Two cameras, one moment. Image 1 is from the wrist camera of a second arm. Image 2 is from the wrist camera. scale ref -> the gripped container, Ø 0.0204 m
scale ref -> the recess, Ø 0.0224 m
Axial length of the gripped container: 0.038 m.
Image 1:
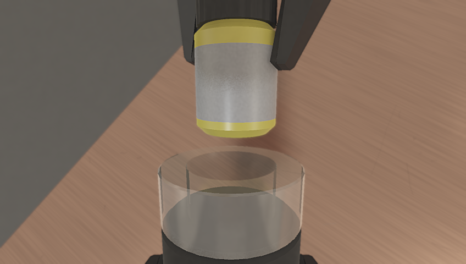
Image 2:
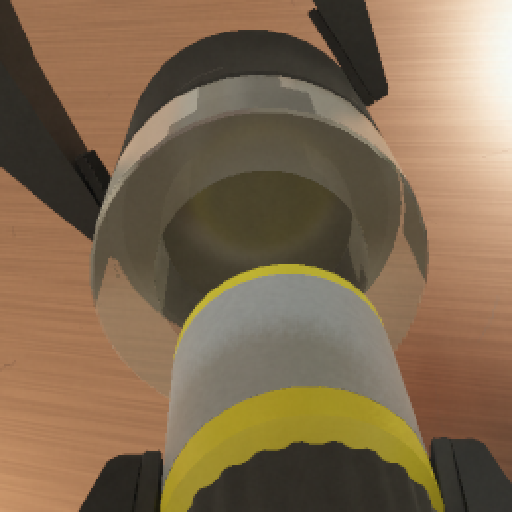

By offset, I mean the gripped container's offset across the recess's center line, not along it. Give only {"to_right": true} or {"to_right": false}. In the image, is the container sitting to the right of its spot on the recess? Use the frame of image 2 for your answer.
{"to_right": true}
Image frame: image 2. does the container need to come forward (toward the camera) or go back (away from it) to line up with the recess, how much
forward, 5 mm
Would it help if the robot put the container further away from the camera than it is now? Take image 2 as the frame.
No
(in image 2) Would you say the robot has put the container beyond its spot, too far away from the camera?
Yes
